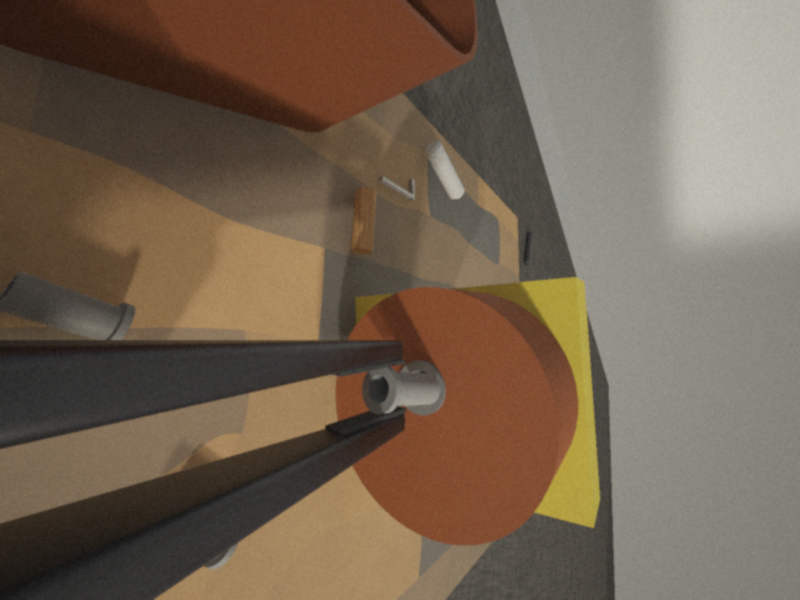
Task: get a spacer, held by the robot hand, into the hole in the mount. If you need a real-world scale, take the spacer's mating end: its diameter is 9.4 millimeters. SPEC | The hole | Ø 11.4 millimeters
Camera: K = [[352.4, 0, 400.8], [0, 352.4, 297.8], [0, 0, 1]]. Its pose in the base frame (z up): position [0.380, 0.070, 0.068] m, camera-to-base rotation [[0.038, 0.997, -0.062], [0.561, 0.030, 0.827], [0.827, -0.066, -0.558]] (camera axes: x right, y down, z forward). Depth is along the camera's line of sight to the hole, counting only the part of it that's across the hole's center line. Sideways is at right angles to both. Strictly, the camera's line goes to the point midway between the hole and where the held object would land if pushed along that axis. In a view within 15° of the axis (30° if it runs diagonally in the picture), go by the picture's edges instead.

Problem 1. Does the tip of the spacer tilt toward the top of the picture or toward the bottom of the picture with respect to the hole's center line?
down
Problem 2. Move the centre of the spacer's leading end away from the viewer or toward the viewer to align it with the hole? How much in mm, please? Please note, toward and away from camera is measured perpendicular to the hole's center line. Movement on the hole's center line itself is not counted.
away, 4.2 mm
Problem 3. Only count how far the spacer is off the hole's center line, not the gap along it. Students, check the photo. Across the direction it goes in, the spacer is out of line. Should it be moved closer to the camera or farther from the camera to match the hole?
Farther
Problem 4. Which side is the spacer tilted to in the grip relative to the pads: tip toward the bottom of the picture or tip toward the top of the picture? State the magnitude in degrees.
down, 10°
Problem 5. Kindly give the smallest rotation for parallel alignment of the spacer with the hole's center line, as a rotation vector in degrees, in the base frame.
[-6, 0, 10]
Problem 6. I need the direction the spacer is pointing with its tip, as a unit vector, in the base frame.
[0.17, 0.98, 0.10]
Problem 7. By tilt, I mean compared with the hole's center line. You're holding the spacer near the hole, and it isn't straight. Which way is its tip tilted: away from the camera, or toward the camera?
toward
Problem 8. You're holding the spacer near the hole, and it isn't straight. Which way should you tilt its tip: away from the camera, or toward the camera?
away
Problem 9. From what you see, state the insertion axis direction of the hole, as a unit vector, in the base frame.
[0.00, 1.00, 0.00]
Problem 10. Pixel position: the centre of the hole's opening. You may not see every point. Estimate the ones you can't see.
(419, 387)
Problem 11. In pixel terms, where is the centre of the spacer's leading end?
(427, 388)
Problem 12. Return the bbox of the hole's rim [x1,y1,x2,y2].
[405, 370, 435, 405]
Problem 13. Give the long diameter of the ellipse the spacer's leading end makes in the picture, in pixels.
31 px
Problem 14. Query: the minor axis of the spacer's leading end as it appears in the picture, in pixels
24 px
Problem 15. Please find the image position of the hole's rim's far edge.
(406, 392)
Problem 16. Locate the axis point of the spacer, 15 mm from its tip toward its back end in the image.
(396, 389)
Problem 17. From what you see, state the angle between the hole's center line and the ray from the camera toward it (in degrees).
33°
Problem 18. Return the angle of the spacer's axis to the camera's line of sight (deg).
36°
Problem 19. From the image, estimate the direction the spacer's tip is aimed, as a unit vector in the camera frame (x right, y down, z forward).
[0.64, 0.19, 0.75]
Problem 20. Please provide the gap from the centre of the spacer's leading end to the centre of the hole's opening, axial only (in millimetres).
2.5 mm
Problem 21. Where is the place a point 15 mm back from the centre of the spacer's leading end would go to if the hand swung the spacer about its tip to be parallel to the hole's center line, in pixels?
(400, 398)
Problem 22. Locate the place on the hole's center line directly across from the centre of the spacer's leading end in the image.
(415, 389)
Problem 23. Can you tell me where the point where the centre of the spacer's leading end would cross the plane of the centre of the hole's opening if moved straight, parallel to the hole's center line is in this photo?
(431, 387)
